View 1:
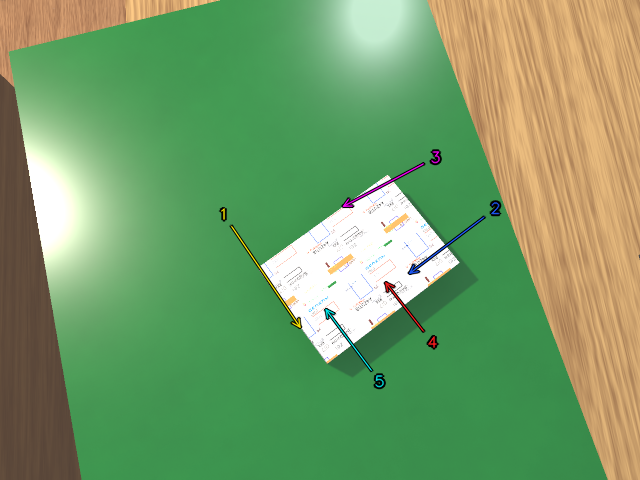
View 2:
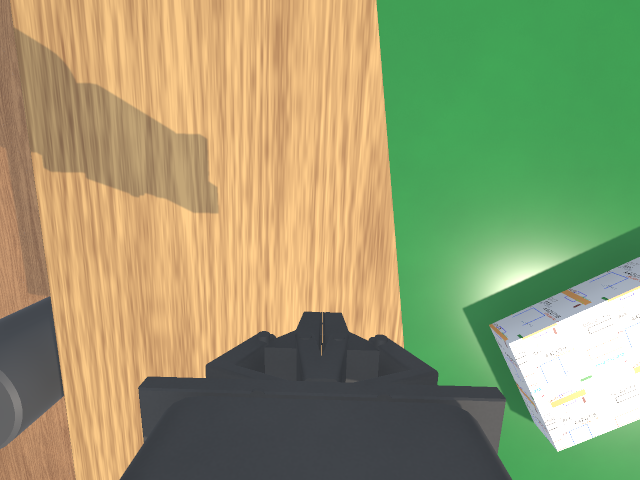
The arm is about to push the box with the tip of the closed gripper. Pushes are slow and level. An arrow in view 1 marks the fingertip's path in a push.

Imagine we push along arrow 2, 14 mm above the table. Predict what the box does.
It slides, and turns clockwise by about 15° (seen from above).
